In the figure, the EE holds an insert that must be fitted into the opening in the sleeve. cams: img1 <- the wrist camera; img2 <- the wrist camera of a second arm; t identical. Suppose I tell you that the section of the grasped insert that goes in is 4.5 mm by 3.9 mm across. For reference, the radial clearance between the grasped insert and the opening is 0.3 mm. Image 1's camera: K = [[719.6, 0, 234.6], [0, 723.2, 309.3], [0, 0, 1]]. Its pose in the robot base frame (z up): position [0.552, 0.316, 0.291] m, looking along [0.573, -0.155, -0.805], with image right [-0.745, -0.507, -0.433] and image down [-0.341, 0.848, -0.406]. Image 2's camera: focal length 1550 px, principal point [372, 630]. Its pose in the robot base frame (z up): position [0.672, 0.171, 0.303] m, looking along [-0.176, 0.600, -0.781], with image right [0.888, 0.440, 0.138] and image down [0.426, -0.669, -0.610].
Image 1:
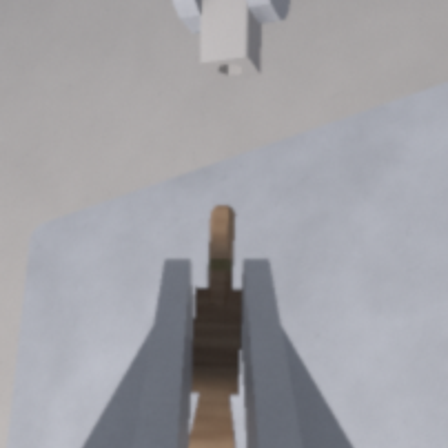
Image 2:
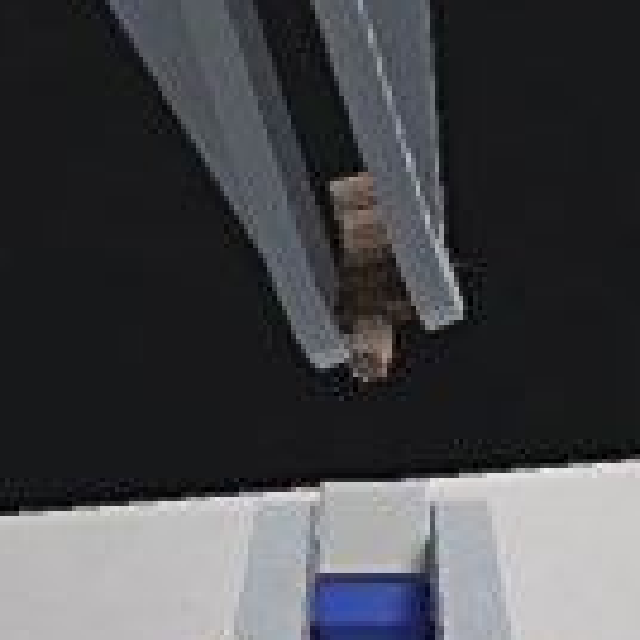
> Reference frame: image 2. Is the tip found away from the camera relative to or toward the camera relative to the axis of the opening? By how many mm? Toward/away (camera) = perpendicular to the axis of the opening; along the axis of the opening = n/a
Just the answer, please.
3.6 mm toward
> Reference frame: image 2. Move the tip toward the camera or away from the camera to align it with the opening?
away
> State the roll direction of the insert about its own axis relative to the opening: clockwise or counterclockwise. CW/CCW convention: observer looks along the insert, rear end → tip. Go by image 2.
clockwise
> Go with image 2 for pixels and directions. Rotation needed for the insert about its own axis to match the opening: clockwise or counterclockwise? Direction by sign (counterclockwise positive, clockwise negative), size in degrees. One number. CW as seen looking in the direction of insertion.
15
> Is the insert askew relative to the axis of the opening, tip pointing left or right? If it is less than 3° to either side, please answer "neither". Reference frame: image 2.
neither
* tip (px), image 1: [223, 206]
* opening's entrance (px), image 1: [230, 69]
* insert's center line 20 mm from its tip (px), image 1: [218, 321]
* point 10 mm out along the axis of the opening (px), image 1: [229, 122]
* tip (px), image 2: [369, 366]
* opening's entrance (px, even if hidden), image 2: [372, 524]
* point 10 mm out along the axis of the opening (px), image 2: [372, 472]
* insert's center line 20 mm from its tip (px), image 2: [375, 297]
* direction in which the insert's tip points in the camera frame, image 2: [-0.03, 0.53, -0.85]
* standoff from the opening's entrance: 26.4 mm
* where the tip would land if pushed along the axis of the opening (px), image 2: [368, 488]
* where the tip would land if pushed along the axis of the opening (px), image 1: [226, 61]
